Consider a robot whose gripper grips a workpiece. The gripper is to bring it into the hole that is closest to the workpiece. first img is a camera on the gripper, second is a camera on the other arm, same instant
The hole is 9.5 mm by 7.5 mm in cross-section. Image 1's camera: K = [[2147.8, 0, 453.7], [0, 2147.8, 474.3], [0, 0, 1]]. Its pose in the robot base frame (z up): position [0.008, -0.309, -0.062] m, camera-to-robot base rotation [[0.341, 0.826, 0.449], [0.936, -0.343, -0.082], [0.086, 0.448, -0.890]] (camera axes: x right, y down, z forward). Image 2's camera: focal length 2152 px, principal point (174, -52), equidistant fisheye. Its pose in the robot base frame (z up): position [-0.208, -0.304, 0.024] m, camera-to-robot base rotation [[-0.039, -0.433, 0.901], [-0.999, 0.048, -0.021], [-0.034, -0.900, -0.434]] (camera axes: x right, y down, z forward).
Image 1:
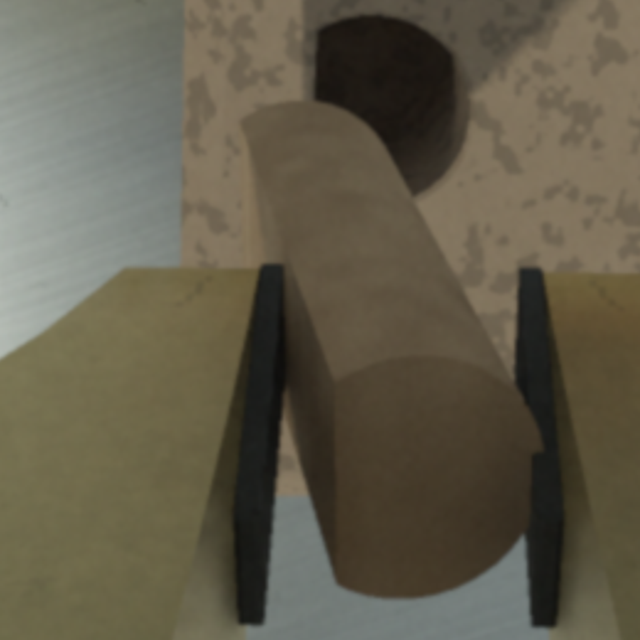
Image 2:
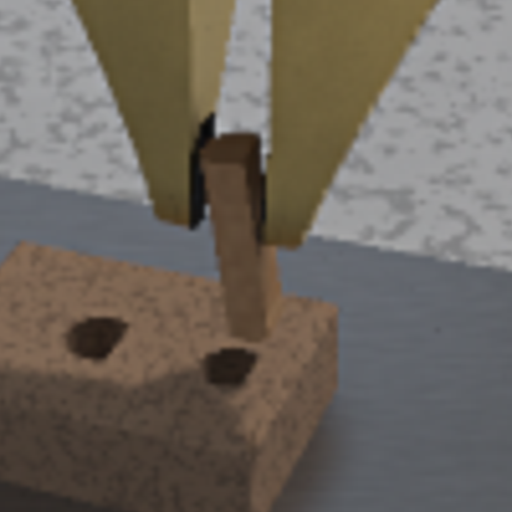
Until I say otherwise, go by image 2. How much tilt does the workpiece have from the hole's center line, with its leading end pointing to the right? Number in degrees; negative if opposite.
6
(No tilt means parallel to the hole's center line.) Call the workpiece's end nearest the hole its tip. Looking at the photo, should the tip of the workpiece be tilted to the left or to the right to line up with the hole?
To the left.
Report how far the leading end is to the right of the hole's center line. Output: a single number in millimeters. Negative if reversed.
4
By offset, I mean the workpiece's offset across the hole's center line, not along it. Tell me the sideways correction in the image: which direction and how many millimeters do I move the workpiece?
Left, 4 mm
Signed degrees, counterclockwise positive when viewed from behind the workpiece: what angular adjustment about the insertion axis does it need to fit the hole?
-3
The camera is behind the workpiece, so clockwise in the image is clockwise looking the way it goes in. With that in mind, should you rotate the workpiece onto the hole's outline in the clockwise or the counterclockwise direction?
Rotate it in the clockwise direction.
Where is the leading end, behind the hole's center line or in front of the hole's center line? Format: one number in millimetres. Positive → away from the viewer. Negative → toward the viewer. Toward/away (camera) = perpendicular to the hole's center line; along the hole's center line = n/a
0
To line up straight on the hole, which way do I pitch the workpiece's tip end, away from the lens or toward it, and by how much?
Away from the lens, 2°
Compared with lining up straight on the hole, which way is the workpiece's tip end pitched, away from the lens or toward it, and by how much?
Toward the lens, 2°
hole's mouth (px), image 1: (371, 114)
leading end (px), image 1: (298, 198)
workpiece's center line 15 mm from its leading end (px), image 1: (349, 324)
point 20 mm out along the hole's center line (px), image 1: (398, 265)
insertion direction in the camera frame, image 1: [-0.09, -0.45, 0.89]
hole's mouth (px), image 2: (231, 366)
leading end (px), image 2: (259, 323)
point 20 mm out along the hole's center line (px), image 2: (229, 250)
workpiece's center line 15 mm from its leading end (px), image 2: (246, 234)
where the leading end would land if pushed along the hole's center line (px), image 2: (260, 363)
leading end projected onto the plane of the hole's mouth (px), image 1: (294, 148)
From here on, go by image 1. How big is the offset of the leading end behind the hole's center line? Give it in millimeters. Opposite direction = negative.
1
